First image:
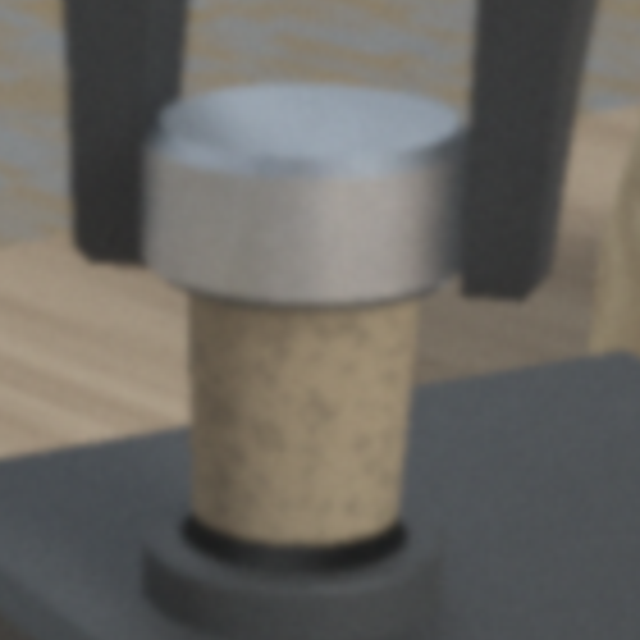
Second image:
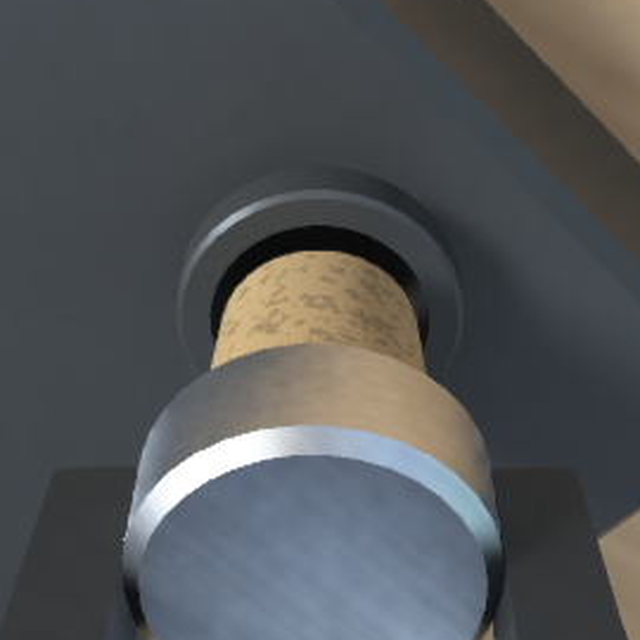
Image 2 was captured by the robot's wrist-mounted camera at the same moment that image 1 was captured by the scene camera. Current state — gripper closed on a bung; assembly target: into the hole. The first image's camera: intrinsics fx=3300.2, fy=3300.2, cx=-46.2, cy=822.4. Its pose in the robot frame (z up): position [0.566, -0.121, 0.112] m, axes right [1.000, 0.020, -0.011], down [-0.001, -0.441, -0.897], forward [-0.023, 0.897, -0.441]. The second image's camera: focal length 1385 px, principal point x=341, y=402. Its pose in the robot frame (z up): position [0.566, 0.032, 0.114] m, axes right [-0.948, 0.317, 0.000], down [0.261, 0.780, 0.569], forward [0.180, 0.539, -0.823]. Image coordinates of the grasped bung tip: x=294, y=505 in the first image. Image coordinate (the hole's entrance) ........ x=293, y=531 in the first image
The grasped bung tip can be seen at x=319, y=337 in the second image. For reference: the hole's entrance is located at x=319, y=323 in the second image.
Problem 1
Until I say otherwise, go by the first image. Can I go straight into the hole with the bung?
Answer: Yes. It's lined up and straight, so guide it straight in.
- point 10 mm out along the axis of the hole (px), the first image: x=299, y=383
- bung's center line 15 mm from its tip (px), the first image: x=303, y=278
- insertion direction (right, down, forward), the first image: [0.01, 0.90, 0.44]
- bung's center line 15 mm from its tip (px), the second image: x=316, y=476
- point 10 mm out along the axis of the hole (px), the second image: x=317, y=408
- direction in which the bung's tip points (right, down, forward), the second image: [0.00, -0.57, 0.82]
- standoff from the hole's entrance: 2 mm
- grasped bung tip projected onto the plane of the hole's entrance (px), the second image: x=319, y=323
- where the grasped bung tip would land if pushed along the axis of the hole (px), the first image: x=293, y=531
